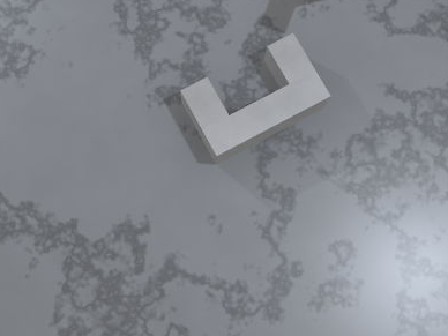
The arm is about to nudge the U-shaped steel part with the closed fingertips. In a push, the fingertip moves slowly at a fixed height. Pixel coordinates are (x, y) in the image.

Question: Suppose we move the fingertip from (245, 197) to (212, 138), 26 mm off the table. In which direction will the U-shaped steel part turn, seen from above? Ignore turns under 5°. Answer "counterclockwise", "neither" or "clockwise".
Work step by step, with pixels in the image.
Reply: In the image, it goes mostly up.
The center of mass is at (257, 105).
The push's line passes left of the center of mass.
Pushing up, left of the center of mass, turns it clockwise.
Answer: clockwise
